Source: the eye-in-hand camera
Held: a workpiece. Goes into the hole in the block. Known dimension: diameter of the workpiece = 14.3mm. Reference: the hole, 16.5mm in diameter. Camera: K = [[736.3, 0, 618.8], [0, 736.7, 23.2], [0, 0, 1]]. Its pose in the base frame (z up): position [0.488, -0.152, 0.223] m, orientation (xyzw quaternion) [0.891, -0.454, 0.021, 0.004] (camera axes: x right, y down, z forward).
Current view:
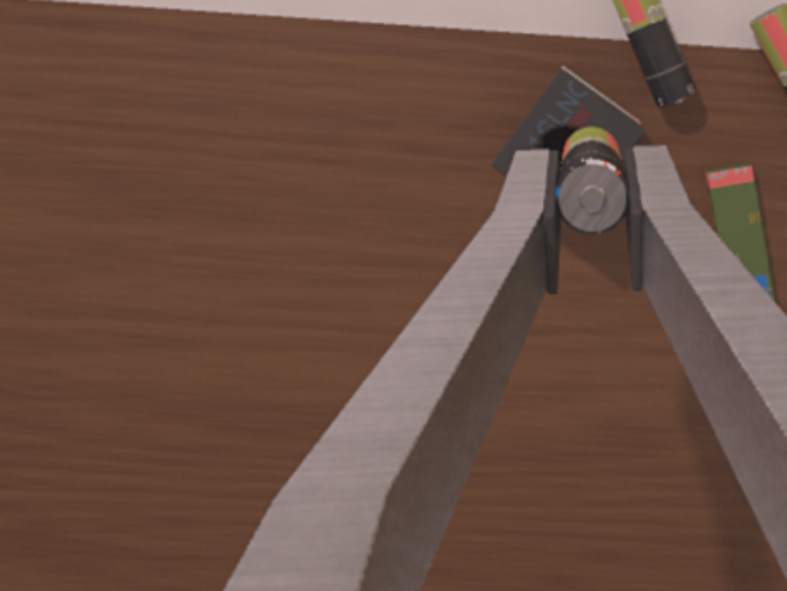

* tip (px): [591, 154]
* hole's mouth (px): [564, 155]
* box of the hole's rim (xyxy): [536, 127, 592, 183]
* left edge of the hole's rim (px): [536, 155]
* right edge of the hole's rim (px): [592, 154]

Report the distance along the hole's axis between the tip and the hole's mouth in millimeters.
Can't tell exactly from nearly end-on: about 14 to 37 mm. A look from the side would settle it.
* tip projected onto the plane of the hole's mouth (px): [591, 140]
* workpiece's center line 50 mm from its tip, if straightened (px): [592, 197]

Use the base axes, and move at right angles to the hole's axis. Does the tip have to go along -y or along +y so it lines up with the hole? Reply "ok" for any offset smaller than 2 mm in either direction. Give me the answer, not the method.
+y

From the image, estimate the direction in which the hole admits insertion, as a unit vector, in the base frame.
[0.00, 0.00, -1.00]

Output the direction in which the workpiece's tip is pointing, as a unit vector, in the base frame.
[0.00, 0.00, -1.00]

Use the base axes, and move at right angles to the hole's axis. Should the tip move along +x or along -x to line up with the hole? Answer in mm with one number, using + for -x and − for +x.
8.0

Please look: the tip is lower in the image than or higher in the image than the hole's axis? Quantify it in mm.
higher, 4.3 mm

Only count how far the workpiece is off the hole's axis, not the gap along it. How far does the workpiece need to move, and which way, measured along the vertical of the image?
4.3 mm toward the bottom

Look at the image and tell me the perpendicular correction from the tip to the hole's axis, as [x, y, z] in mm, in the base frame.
[-8.0, 3.7, 0.0]
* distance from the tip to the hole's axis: 8.9 mm
